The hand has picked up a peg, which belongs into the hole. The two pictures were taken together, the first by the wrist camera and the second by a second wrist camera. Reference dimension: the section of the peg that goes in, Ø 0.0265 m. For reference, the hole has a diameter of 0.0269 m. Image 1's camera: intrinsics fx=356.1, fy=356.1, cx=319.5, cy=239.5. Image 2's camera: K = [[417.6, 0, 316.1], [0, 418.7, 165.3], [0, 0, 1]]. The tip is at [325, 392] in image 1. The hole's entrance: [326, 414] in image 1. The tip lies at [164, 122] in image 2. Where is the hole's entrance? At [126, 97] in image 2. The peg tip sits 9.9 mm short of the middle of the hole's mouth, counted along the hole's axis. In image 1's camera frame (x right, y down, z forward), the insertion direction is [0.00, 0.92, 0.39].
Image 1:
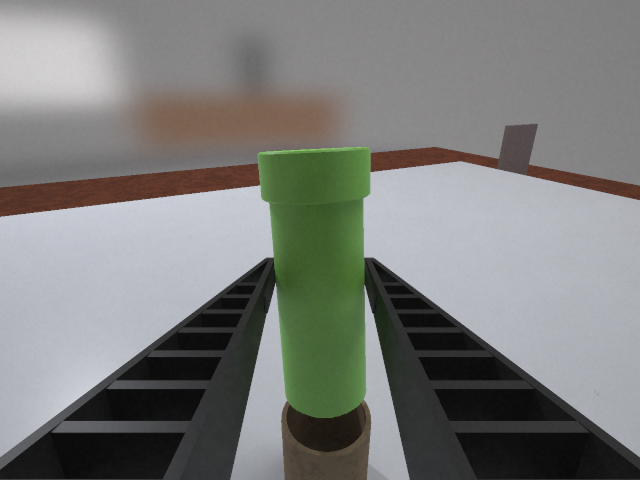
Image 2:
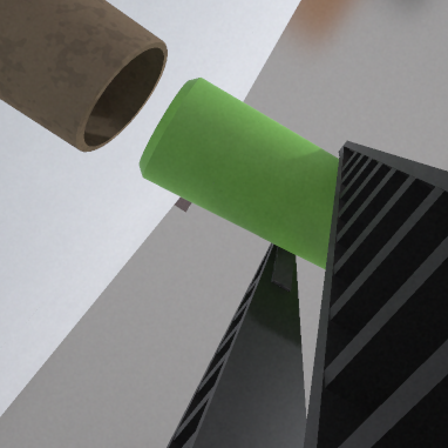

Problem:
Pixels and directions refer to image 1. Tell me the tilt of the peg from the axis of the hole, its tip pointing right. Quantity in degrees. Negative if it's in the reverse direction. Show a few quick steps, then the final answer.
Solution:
Tip at [325, 392]
50 mm back along its center line: [318, 246]
If it were straight, that would be at [327, 255]
The difference has a component of 8.8 px left
At about 3.53 px/mm, that's 8.8 / 3.53 = 2.5 mm
Its rear end leans asin(2.5 / 50) = 3° that way, so its tip points right
Answer: 3

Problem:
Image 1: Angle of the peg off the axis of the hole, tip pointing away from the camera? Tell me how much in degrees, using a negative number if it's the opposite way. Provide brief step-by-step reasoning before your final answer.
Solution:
If it were straight, the peg would be seen about 44° from end-on
It's seen about 52° from end-on
Its rear end leans 52 - 44 = 8° farther from the camera, so its tip points closer to the camera
Answer: -8

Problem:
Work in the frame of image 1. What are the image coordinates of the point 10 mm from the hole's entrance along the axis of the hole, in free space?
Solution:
[326, 392]

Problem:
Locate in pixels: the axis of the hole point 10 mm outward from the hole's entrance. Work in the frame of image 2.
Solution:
[164, 123]

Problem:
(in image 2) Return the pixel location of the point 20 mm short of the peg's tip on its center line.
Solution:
[241, 165]

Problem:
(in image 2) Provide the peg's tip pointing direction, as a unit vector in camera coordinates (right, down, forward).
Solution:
[-0.84, -0.48, -0.25]

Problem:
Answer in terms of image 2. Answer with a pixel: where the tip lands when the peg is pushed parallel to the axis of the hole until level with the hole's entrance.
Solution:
[127, 97]

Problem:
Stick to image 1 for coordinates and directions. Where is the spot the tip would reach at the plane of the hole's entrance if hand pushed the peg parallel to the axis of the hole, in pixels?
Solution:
[325, 414]

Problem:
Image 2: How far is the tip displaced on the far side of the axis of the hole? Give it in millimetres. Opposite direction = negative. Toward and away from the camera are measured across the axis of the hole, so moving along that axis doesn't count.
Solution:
-0.1
